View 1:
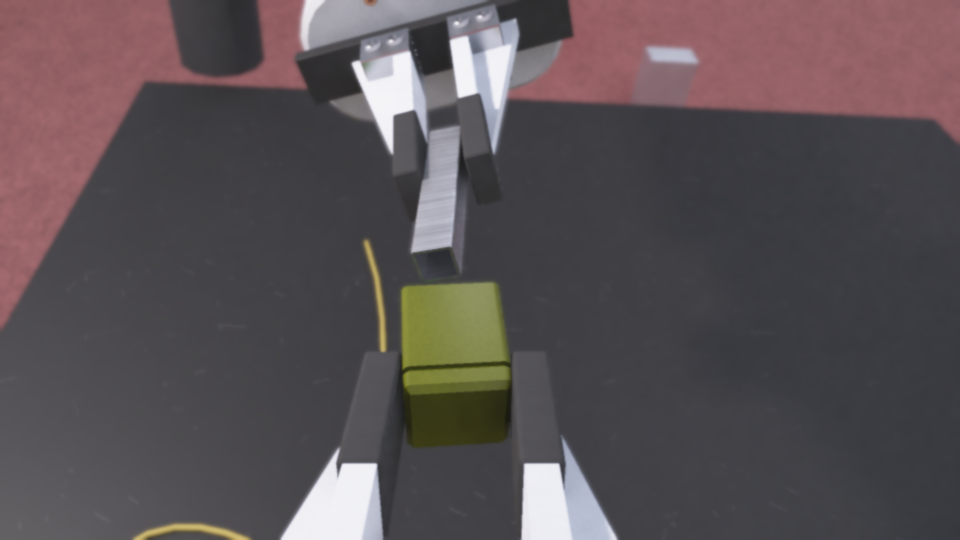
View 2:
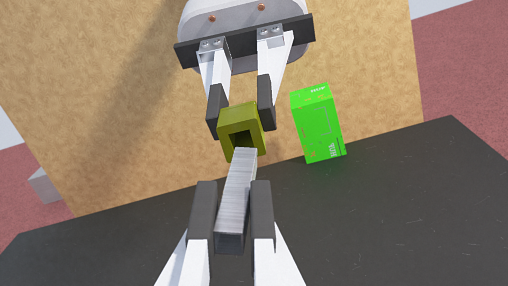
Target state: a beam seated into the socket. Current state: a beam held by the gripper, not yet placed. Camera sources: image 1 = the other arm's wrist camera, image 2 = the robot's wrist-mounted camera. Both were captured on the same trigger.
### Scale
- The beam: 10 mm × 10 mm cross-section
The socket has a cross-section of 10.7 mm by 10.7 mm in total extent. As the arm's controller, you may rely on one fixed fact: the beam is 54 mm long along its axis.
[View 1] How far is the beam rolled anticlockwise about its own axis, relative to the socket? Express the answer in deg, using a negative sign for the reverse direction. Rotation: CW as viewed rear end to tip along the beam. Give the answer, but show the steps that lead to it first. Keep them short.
Across its tip, its midline runs from (416, 268) to (456, 261)
Matched to the socket, that would run from (415, 264) to (457, 265)
So it's rolled about 15° clockwise
Answer: -15
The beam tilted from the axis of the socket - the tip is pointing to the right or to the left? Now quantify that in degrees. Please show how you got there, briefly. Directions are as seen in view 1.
Tip at (436, 265)
50 mm back along its center line: (449, 149)
If it were straight, that would be at (428, 145)
The difference has a component of 20.3 px to the right
At about 3.46 px/mm, that's 20.3 / 3.46 = 5.9 mm
Its rear end leans asin(5.9 / 50) = 7° that way, so its tip points to the left
Answer: Left, 7°
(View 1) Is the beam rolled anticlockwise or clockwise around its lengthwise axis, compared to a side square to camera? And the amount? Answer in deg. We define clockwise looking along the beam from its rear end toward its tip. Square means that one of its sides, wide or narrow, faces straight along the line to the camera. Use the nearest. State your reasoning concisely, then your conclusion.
Across its tip, its midline runs from (416, 268) to (456, 261)
Square to the camera, that would run from (415, 262) to (457, 267)
So it's rolled about 20° clockwise
Answer: Clockwise, 20°
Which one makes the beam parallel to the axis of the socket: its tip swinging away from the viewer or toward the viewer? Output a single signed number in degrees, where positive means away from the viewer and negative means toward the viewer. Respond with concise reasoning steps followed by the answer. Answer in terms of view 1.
Tip at (436, 265)
50 mm back along its center line: (449, 149)
If it were straight, that would be at (428, 145)
The difference has a component of 5.0 px away from the viewer
At about 2.9 px/mm, that's 5.0 / 2.9 = 1.7 mm
Its rear end leans asin(1.7 / 50) = 2° that way, so its tip points toward the viewer
Answer: 2
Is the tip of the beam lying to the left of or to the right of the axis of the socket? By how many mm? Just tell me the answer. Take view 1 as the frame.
Left, 2.3 mm
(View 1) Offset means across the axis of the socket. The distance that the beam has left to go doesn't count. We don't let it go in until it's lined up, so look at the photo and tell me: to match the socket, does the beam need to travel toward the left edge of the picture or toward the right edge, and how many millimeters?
Toward the right edge, 2.3 mm
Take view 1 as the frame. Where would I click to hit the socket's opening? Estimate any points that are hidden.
(450, 317)
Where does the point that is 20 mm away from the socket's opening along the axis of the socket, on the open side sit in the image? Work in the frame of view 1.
(445, 255)
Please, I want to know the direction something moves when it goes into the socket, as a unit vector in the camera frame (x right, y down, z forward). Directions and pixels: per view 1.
[0.09, 0.70, -0.71]
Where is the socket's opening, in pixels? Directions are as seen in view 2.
(241, 141)
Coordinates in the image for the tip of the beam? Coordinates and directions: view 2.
(246, 157)
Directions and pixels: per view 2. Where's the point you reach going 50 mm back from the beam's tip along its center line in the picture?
(229, 235)
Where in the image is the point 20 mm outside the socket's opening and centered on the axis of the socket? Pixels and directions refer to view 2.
(240, 161)
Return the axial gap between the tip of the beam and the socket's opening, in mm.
16.9 mm
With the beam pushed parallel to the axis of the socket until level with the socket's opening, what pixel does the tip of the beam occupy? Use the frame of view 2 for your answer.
(246, 140)
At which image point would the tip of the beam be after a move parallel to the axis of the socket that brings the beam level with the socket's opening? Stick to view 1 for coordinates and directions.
(439, 318)
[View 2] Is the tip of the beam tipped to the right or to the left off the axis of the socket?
Right
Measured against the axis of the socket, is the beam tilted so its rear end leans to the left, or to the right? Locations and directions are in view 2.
Left
